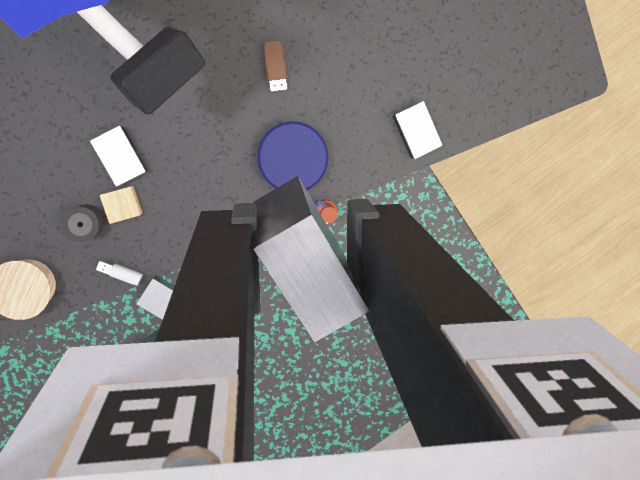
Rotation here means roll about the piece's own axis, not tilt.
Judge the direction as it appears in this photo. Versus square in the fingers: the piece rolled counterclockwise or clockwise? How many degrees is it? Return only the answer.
29.2° counterclockwise
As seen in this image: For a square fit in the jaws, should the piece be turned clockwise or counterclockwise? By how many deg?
29.2° clockwise
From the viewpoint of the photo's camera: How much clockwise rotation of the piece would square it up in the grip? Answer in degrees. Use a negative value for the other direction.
29.2
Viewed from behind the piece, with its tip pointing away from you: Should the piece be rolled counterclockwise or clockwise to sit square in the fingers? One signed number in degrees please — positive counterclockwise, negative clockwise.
-29.2
